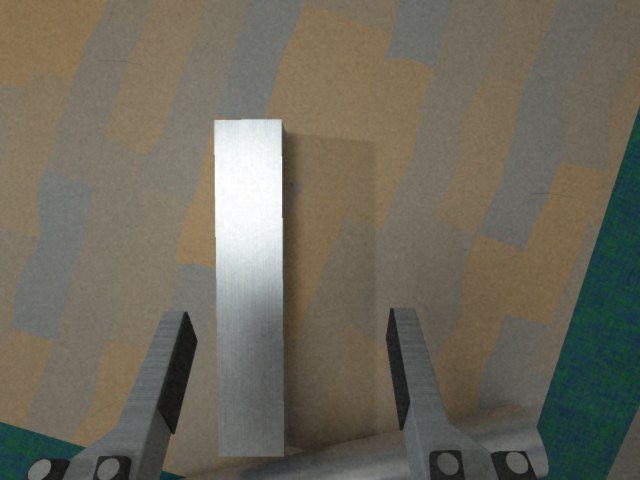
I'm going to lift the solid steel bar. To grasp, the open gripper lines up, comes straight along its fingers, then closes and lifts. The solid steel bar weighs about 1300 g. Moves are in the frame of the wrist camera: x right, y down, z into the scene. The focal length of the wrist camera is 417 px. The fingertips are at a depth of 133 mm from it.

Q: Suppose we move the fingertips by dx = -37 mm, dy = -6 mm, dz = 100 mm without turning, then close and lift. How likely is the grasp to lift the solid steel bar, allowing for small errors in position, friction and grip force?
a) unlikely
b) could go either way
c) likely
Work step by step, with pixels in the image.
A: Open fingertips: (180, 277) and (291, 276)
Their height above the table: 10 mm
Way in: clear.
The fingers overlap it by 31 mm from their tips.
Width at the pads: 33 mm
Once gripped, the pads press on it head-on.
Weight: about 1300 g
Center of mass: (253, 286)
The pads can hold that.
Answer: c

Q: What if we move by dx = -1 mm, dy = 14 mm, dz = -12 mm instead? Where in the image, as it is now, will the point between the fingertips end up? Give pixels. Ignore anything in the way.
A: (283, 382)

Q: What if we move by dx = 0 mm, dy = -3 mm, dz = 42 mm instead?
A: (297, 296)
